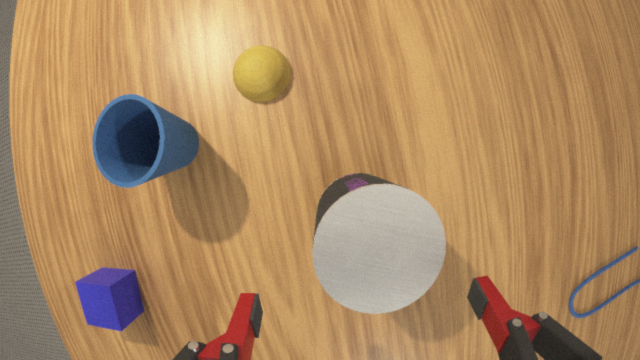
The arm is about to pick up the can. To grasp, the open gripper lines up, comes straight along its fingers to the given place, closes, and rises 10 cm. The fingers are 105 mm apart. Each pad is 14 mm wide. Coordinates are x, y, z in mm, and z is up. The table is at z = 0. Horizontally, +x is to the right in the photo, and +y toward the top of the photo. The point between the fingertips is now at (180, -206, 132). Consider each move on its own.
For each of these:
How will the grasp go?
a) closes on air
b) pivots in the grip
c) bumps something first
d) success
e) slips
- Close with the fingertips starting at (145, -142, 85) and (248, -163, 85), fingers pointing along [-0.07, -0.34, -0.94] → e
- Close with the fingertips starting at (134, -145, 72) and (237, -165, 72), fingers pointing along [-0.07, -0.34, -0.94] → e
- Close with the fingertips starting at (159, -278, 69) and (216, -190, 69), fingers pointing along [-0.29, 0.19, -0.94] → c
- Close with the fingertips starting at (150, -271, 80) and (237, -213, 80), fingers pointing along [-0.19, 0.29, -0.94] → a
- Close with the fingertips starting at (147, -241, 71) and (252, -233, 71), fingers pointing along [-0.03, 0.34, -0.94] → a
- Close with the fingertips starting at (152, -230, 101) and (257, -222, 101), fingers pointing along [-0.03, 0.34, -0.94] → e
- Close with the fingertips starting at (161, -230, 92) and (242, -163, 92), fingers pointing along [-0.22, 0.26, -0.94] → d
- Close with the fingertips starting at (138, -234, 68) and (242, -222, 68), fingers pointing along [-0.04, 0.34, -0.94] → e
